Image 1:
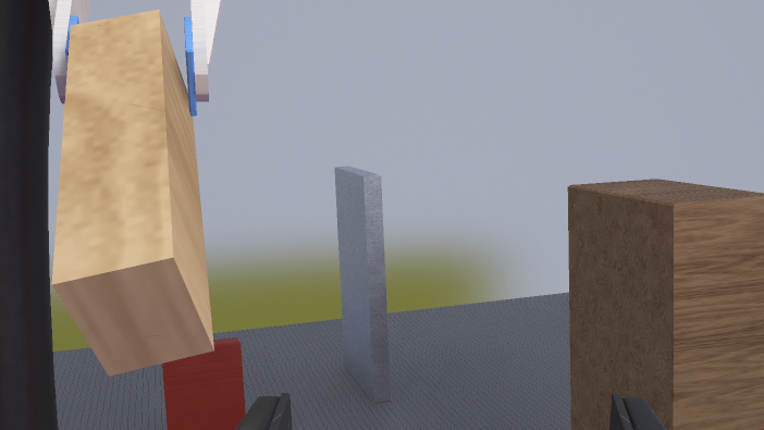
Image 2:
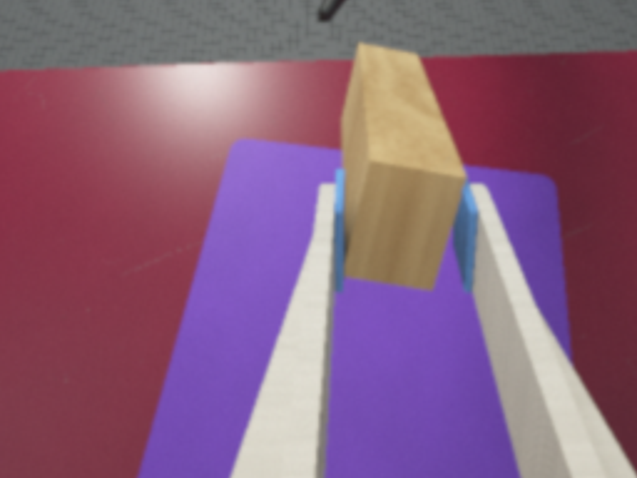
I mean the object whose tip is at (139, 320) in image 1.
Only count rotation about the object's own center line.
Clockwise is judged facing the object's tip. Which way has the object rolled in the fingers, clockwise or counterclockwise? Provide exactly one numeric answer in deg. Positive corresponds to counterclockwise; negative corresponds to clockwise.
12
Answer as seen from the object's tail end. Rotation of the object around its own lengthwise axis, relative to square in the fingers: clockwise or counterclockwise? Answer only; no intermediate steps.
clockwise
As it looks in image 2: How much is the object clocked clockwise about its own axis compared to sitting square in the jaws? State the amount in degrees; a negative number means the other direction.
12
